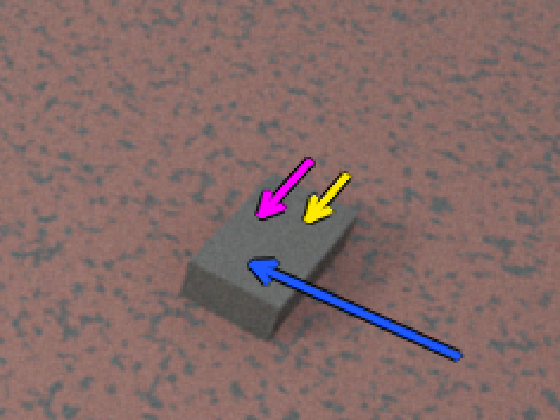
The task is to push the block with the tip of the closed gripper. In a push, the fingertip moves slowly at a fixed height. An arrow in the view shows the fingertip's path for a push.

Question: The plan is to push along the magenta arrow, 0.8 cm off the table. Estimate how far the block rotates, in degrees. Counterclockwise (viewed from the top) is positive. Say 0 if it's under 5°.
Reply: 16
